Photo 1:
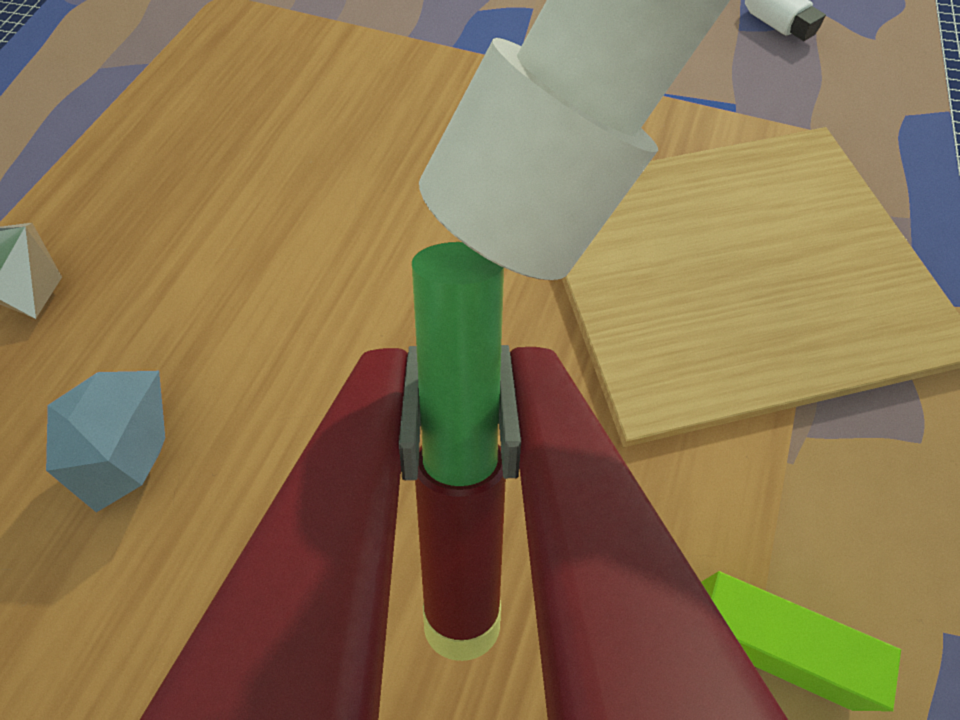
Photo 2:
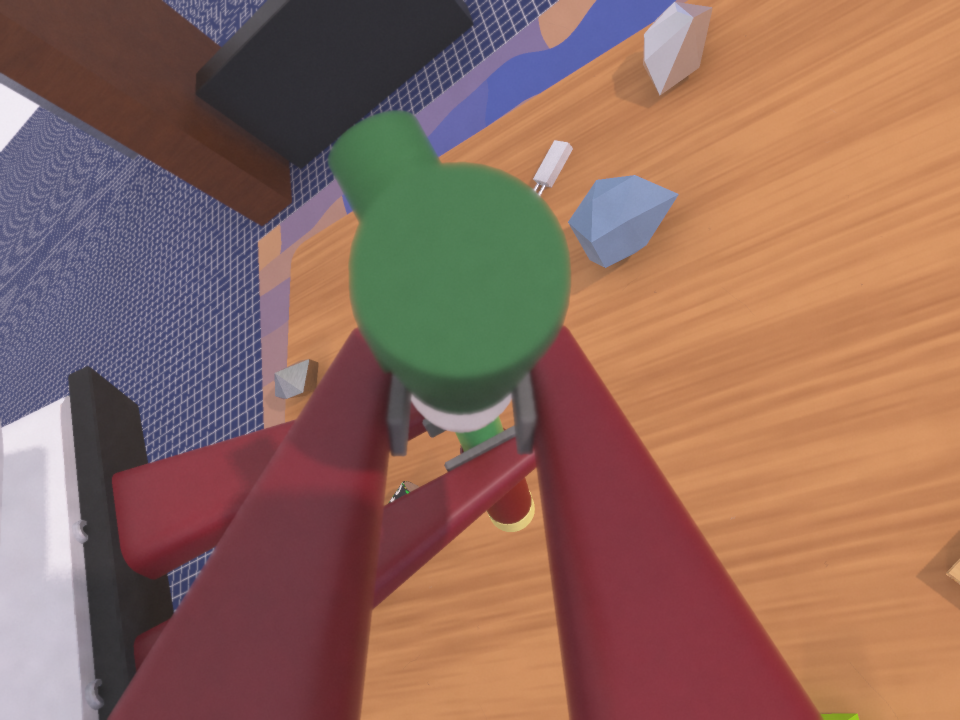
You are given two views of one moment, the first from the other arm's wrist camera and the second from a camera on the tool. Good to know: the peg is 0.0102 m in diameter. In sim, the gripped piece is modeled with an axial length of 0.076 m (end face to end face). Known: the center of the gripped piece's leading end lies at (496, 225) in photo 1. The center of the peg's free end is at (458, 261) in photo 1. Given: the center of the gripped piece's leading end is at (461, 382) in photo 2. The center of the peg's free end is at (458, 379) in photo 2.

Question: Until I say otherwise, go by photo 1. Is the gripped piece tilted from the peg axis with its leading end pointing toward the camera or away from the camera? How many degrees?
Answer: 0°
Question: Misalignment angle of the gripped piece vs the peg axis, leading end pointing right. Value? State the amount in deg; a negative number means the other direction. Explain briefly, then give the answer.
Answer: Leading end at (496, 225)
20 mm back along its center line: (609, 43)
If it were straight, that would be at (501, 10)
The difference has a component of 109.9 px right
At about 11.35 px/mm, that's 109.9 / 11.35 = 9.7 mm
Its rear end leans asin(9.7 / 20) = 29° that way, so its leading end points left
=> -29
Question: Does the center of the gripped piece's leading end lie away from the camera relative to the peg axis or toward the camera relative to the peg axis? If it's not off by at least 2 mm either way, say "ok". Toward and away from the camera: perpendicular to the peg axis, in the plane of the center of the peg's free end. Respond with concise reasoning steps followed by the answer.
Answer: Photo 1: leading end at (496, 225), peg at (458, 261)
Photo 2: leading end at (461, 382), peg at (458, 379)
Let g be the gap along the axis, d the offset away from photo 1's camera, and s the offset to the right in photo 1
s ≈ 4.0 mm
In photo 1 it looks 3.8 mm out along the axis: 0.89 g + 0.45 d - 0.01 s = 3.8
In photo 2 it looks 0.2 mm across the axis (right is positive): 1.0 d + 0.09 s = 0.2
Solving: g = 4.4 mm, d = -0.2 mm
=> ok
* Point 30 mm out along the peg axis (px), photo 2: (417, 277)
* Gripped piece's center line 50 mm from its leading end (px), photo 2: (460, 334)
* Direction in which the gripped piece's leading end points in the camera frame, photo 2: [-0.03, 0.14, 0.99]
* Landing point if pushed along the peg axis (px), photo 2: (466, 394)
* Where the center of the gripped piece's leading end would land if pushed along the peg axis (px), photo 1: (495, 262)
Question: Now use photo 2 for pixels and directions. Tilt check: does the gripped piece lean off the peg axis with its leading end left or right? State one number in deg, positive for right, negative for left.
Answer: -2
